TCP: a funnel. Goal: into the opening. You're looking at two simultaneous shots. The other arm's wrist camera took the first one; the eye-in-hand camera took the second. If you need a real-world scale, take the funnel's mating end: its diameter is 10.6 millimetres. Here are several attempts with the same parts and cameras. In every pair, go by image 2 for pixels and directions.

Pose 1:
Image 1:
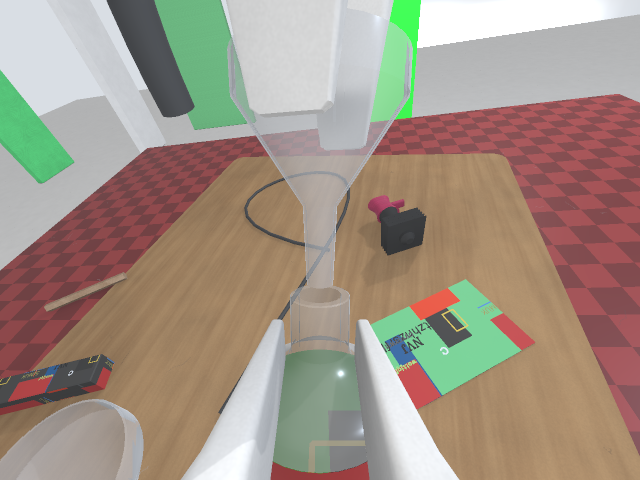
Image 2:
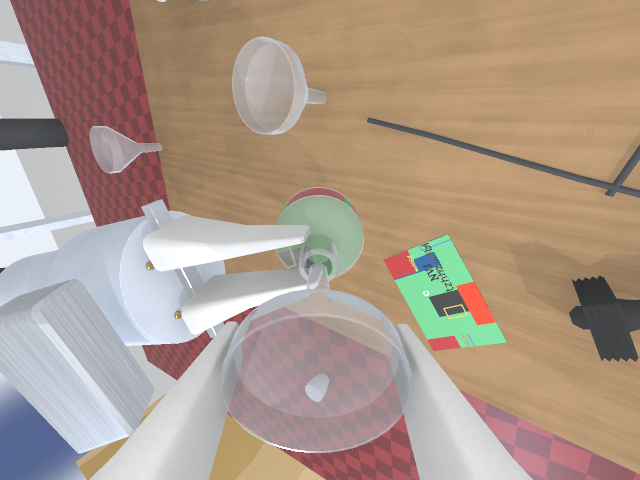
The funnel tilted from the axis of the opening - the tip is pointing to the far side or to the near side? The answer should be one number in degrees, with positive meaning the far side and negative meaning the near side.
0.0
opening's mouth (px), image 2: (318, 267)
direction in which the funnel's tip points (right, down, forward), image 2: [0.00, -0.38, 0.93]

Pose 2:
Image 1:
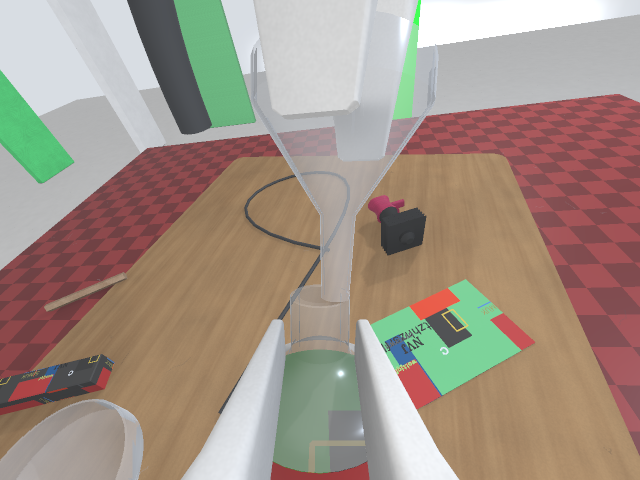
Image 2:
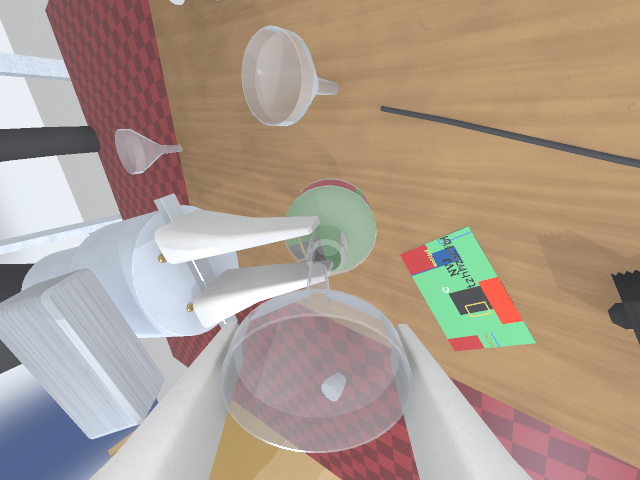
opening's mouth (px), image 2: (326, 258)
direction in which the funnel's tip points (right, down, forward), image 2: [0.00, -0.38, 0.93]
